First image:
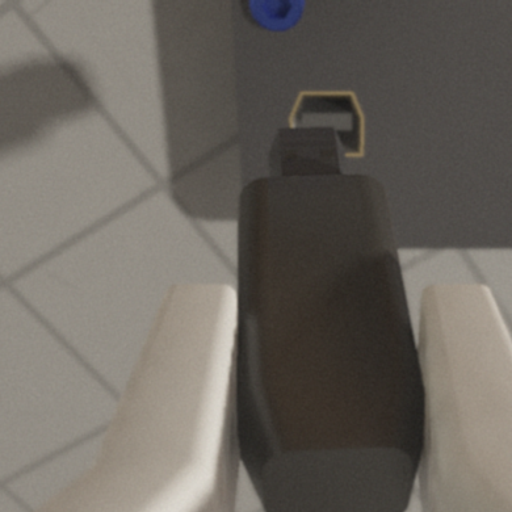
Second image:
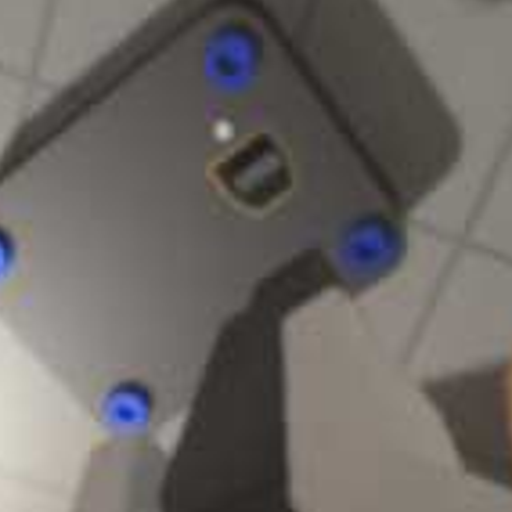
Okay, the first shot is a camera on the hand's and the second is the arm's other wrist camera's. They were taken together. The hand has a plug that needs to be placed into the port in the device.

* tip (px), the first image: (306, 157)
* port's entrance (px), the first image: (326, 124)
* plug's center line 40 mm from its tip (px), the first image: (331, 422)
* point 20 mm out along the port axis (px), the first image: (326, 200)
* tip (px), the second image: (305, 289)
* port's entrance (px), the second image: (257, 174)
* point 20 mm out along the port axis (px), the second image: (249, 229)
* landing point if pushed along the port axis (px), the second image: (306, 212)
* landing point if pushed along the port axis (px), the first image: (310, 65)

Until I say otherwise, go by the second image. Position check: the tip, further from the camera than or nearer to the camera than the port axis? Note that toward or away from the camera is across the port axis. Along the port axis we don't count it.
further

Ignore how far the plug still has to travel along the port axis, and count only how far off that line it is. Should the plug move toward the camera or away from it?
toward

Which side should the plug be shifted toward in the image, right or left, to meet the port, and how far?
Left, 7 mm

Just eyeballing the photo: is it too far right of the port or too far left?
It's too far right.

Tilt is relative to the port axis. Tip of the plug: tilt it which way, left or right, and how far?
5° to the left

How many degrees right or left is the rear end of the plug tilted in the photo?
5° left.

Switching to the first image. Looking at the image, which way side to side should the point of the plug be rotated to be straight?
Right
